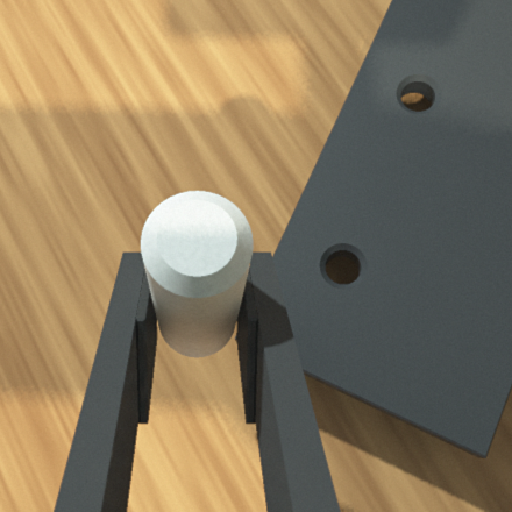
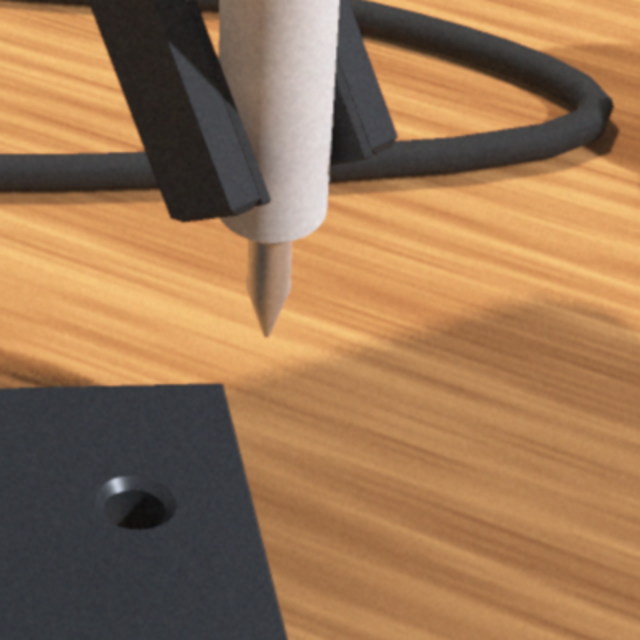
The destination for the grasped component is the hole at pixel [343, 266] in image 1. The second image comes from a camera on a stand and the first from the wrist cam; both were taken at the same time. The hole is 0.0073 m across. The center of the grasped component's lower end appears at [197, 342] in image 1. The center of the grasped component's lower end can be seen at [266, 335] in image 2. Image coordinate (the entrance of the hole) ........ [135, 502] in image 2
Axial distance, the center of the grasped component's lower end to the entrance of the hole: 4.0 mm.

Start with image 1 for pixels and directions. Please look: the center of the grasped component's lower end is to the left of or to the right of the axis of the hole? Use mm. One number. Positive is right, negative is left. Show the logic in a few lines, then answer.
Lower end at [197, 342], hole at [343, 266]
Gap along the axis ≈ 4.0 mm
Pushed straight in, it lands at [199, 344]
Its miss has a component of 146.3 px left
Scale that way ≈ 4.92 px/mm
Offset = 146.3 / 4.92 = 29.7 mm
So: -29.7
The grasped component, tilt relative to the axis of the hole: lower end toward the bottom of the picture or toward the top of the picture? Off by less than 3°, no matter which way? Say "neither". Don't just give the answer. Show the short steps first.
Lower end at [197, 342]
50 mm back along its center line: [197, 271]
If it were straight, that would be at [147, 296]
The difference has a component of 24.4 px toward the top of the picture
At about 7.39 px/mm, that's 24.4 / 7.39 = 3.3 mm
Its top leans asin(3.3 / 50) = 4° that way, so its lower end points toward the bottom of the picture
So: Down
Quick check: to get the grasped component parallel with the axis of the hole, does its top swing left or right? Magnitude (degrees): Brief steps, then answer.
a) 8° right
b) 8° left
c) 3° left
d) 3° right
Lower end at [197, 342]
50 mm back along its center line: [197, 271]
If it were straight, that would be at [147, 296]
The difference has a component of 49.0 px right
At about 7.4 px/mm, that's 49.0 / 7.4 = 6.6 mm
Its top leans asin(6.6 / 50) = 8° that way, so its lower end points left
So: b
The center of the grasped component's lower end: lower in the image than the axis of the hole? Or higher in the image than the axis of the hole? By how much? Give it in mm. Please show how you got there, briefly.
Lower end at [197, 342], hole at [343, 266]
Gap along the axis ≈ 4.0 mm
Pushed straight in, it lands at [199, 344]
Its miss has a component of 75.3 px toward the bottom of the picture
Scale that way ≈ 4.88 px/mm
Offset = 75.3 / 4.88 = 15.4 mm
So: 15.4 mm lower
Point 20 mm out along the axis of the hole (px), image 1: [349, 241]
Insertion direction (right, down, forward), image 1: [0.13, 0.30, 0.94]
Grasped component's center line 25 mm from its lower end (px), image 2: [272, 184]
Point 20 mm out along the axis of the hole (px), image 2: [146, 366]
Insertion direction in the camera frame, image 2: [-0.05, 0.83, 0.56]
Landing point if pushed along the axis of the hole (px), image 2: [263, 360]
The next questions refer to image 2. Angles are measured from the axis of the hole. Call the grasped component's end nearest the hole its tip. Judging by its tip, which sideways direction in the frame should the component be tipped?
Left
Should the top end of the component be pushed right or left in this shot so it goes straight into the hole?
Right.
